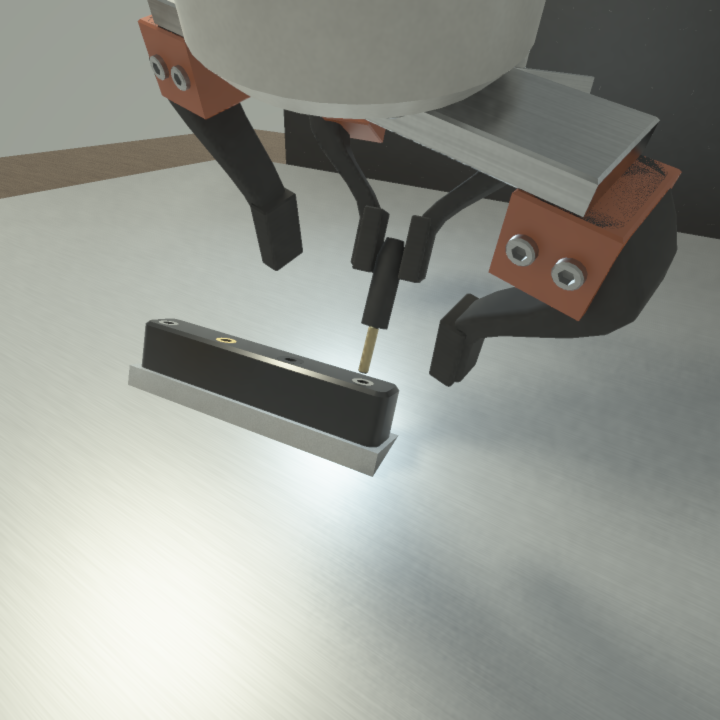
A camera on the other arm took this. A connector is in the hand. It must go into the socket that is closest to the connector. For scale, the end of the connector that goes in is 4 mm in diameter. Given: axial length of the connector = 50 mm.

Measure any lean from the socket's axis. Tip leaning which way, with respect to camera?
Toward the camera.
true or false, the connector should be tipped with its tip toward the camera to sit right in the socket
false
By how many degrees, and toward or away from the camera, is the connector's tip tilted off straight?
4 degrees, toward the camera.
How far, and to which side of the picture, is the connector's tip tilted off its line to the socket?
2° to the left
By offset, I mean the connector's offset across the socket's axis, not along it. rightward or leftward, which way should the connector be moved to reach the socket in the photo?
rightward
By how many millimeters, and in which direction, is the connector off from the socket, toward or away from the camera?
5.4 mm away from the camera
